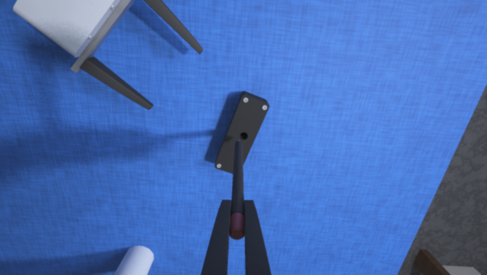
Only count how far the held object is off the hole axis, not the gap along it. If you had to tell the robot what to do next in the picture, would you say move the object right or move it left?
I'd say move it right.
